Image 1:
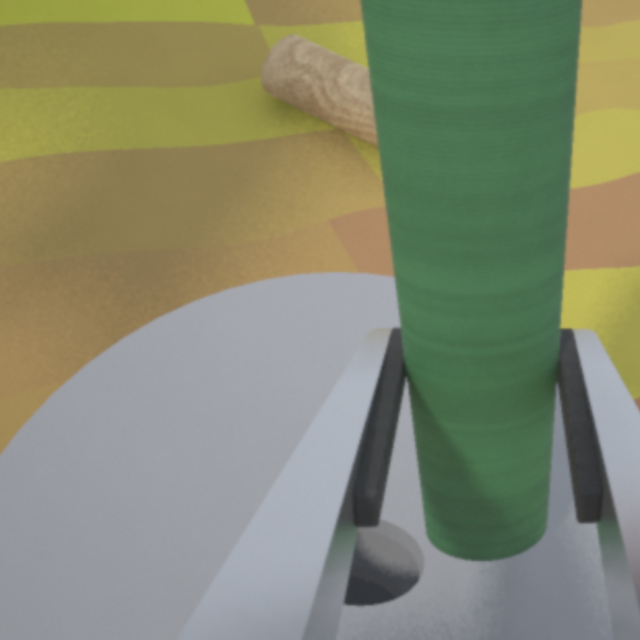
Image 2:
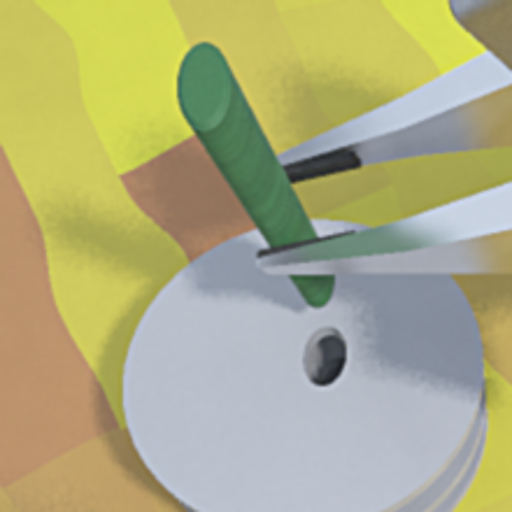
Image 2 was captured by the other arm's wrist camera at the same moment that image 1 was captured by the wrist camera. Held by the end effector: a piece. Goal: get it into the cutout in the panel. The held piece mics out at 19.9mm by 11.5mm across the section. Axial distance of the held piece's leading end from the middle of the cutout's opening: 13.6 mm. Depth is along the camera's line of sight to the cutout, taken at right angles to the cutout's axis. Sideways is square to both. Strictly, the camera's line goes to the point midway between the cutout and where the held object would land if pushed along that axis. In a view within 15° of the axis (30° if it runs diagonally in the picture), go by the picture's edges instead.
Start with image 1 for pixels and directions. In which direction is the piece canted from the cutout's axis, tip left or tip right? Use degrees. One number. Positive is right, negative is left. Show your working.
Tip at (487, 528)
50 mm back along its center line: (481, 321)
If it were straight, that would be at (574, 333)
The difference has a component of 92.4 px left
At about 8.03 px/mm, that's 92.4 / 8.03 = 11.5 mm
Its top leans asin(11.5 / 50) = 13° that way, so its tip points right
=> 13

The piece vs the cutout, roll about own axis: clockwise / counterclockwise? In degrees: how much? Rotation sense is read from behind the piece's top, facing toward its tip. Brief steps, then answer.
Across its tip, its midline runs from (434, 530) to (539, 525)
Matched to the cutout, that would run from (434, 527) to (539, 528)
So it's rolled about 3° counterclockwise
=> Counterclockwise, 3°

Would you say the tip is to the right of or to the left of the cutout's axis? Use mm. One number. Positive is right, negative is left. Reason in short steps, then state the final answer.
Tip at (487, 528), cutout at (358, 558)
Gap along the axis ≈ 13.6 mm
Pushed straight in, it lands at (470, 565)
Its miss has a component of 107.8 px right
Scale that way ≈ 5.79 px/mm
Offset = 107.8 / 5.79 = 18.6 mm
=> 18.6

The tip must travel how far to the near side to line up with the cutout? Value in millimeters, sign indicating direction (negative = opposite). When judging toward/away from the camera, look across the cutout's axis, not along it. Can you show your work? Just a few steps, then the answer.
Image 1: tip at (487, 528), cutout at (358, 558)
Image 2: tip at (317, 280), cutout at (325, 356)
Let g be the gap along the axis, d the offset away from image 1's camera, and s the offset to the right in image 1
s ≈ 18.6 mm
In image 1 it looks 7.5 mm out along the axis: 0.4 g + 0.9 d - 0.15 s = 7.5
In image 2 it looks 6.6 mm across the axis (right is positive): -0.81 d + 0.58 s = 6.6
Solving: g = 14.1 mm, d = 5.2 mm
=> 5.2
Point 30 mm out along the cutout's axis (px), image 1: (382, 463)
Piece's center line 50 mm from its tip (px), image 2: (270, 199)
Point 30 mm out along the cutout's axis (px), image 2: (303, 299)
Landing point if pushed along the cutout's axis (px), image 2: (326, 306)

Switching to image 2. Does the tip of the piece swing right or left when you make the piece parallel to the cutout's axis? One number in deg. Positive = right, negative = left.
-6

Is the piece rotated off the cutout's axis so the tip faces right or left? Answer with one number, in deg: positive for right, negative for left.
6

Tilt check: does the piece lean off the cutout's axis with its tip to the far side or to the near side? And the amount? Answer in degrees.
Far side, 12°
